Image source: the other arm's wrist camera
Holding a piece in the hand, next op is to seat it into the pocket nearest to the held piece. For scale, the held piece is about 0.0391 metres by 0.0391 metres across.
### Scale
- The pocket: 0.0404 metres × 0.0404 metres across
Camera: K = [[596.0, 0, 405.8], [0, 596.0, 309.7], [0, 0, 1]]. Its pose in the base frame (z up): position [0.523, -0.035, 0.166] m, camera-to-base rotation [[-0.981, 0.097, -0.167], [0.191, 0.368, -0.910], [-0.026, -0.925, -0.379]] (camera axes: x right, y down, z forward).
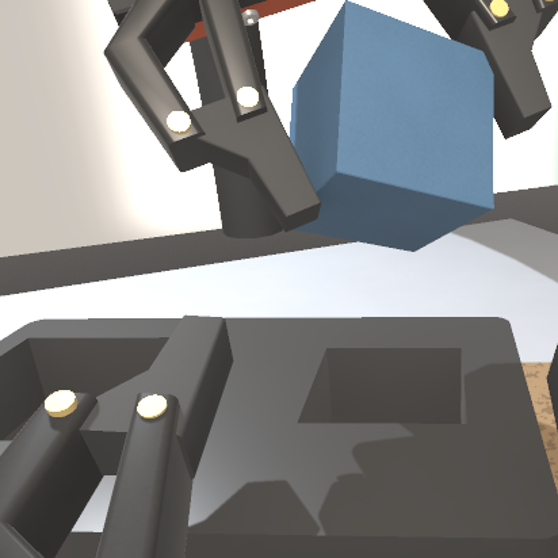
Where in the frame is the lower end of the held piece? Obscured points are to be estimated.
(382, 219)
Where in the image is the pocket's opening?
(388, 381)
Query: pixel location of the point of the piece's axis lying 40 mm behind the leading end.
(387, 74)
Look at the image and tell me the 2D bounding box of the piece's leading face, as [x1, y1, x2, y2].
[282, 171, 494, 252]
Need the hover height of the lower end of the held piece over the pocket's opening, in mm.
43.0 mm
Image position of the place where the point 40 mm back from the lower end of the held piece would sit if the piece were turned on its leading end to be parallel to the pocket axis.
(374, 41)
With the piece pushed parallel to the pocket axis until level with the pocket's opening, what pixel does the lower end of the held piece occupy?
(388, 373)
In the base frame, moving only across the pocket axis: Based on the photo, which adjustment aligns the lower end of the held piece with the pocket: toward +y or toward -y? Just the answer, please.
+y
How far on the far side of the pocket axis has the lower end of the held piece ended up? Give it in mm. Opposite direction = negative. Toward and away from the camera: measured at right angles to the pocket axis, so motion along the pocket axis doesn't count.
4.6
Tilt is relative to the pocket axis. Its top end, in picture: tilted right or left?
right
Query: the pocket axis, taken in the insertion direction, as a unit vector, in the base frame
[0.00, 0.00, -1.00]
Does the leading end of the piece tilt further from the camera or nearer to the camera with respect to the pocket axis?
nearer
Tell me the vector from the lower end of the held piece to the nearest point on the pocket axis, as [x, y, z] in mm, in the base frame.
[0.9, 4.5, 0.0]
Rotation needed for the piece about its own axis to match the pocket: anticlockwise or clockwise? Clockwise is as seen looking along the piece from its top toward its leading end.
clockwise
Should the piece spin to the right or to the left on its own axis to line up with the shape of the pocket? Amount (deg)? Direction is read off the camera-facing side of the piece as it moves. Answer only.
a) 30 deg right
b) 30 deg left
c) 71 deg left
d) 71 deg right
b
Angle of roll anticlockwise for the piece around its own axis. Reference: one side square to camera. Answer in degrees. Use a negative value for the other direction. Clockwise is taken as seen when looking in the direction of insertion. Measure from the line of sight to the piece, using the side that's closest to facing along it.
25
